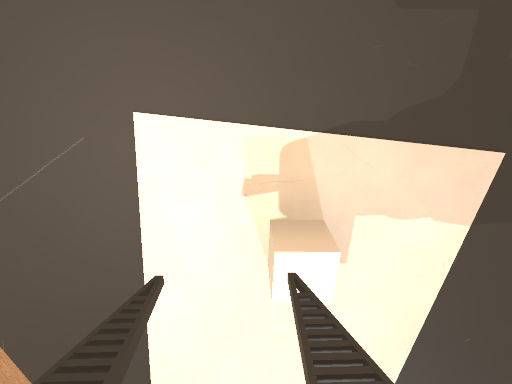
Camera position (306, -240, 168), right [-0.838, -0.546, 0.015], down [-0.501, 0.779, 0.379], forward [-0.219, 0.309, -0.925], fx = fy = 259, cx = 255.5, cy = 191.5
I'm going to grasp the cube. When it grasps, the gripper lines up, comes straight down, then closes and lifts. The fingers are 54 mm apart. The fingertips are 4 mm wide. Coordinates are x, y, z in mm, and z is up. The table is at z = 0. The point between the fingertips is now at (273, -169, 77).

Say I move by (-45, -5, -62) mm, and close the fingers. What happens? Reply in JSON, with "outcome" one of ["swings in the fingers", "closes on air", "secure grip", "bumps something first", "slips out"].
{"outcome": "secure grip"}

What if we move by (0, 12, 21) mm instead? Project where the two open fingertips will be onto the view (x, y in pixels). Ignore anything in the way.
(131, 340) and (276, 336)

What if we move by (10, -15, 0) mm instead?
(158, 243) and (290, 240)
